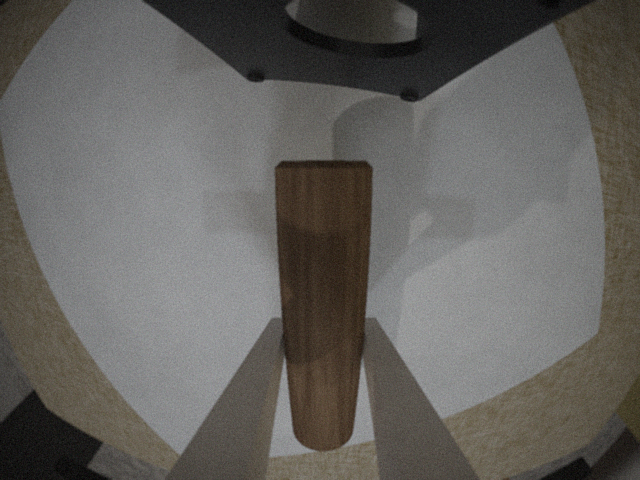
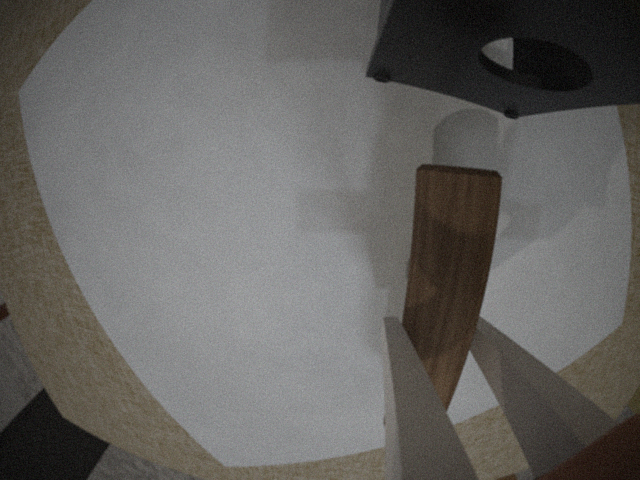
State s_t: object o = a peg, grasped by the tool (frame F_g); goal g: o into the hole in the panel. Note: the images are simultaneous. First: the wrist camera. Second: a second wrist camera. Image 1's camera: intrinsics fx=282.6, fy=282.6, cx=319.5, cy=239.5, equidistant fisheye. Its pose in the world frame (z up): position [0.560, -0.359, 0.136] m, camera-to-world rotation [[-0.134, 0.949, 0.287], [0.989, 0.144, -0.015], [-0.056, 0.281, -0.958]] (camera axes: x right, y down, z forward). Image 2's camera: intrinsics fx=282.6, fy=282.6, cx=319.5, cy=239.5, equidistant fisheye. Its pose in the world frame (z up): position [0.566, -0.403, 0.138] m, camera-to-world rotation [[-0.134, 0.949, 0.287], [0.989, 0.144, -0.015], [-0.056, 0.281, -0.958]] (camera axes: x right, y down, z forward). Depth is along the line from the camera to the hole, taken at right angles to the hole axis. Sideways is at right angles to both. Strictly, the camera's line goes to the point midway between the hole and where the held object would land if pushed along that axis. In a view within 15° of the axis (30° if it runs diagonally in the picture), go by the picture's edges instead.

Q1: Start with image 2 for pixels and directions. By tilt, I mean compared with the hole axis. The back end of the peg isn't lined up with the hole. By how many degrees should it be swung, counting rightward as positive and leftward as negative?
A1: -7°
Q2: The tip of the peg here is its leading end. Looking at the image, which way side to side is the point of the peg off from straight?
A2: Left
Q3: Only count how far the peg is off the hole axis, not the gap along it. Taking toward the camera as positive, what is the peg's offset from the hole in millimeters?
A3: -24.8 mm
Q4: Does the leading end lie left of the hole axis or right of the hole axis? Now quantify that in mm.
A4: left, 19.2 mm
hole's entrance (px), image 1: [356, 30]
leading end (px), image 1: [323, 160]
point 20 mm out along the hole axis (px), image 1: [343, 123]
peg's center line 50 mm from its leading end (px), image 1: [323, 309]
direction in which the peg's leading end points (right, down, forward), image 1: [0.00, -0.96, -0.28]
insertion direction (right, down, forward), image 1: [0.13, -0.95, -0.29]
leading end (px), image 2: [459, 166]
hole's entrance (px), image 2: [535, 68]
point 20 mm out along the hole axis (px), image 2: [530, 144]
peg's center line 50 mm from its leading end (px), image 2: [443, 304]
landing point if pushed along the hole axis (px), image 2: [469, 86]
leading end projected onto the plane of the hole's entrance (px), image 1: [336, 71]
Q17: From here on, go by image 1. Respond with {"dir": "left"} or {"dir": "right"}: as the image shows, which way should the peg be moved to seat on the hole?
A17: {"dir": "right"}
